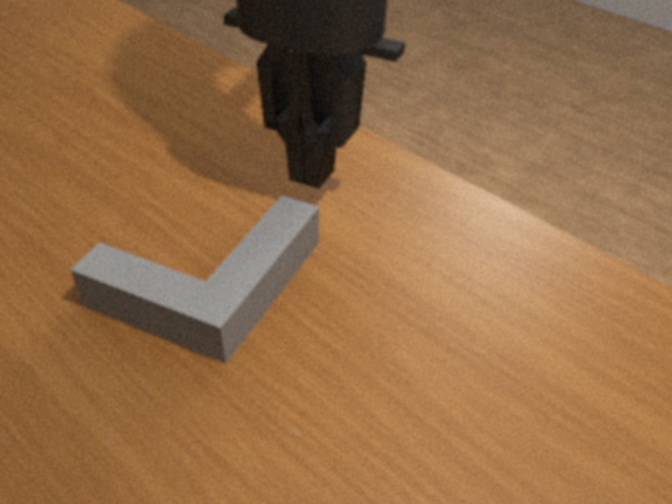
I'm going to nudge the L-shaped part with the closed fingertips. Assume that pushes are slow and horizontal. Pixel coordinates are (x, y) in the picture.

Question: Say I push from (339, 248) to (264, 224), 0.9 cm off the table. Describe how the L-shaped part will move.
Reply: It slides, and turns counterclockwise by about 30° (seen from above).
